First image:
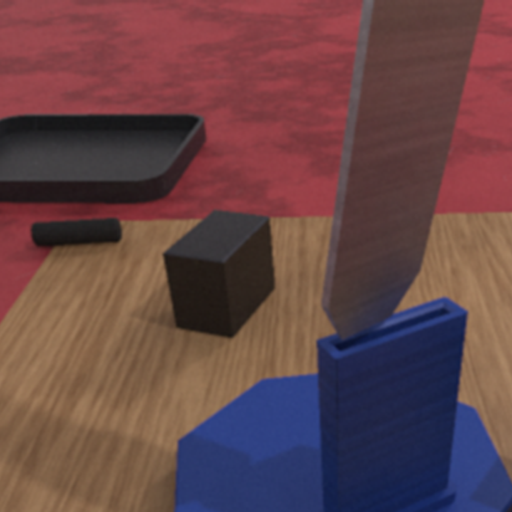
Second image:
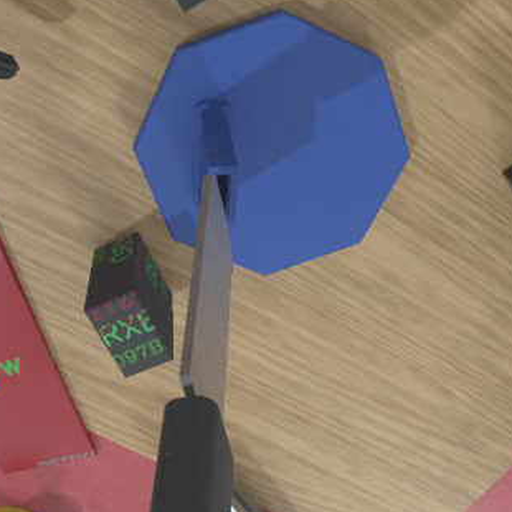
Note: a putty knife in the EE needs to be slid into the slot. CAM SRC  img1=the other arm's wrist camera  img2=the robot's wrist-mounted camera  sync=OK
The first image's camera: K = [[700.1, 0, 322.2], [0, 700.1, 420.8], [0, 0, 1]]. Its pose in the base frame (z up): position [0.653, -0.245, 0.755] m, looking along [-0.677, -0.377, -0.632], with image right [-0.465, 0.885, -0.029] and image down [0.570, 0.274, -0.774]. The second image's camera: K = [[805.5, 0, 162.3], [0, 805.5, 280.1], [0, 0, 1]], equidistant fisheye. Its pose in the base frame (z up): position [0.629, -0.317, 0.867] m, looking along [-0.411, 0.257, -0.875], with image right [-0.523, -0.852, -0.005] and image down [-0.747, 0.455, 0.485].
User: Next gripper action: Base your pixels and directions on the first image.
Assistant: Tilt the putty knife's back end 8.7 degrees to the left, pivoting on its tip. Turn it 14.7 degrees clockwise, as seen from its back end. Shift the putty knife 5.0 mm to the right and 4.2 mm further from the camera. Then slide it straight in.
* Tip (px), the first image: (365, 326)
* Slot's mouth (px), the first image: (394, 325)
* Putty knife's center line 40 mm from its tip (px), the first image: (412, 82)
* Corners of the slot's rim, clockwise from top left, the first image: (332, 342), (443, 304), (452, 310), (340, 349)
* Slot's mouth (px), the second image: (220, 221)
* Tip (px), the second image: (220, 201)
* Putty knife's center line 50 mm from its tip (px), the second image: (208, 334)
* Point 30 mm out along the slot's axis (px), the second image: (229, 281)
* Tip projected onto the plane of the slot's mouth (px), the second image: (219, 197)
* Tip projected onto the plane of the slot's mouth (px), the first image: (365, 337)
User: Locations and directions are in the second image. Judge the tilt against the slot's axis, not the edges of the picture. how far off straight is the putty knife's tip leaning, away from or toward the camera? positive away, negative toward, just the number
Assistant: -5.8°
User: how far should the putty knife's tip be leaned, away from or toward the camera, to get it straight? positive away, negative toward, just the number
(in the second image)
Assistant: +5.8°
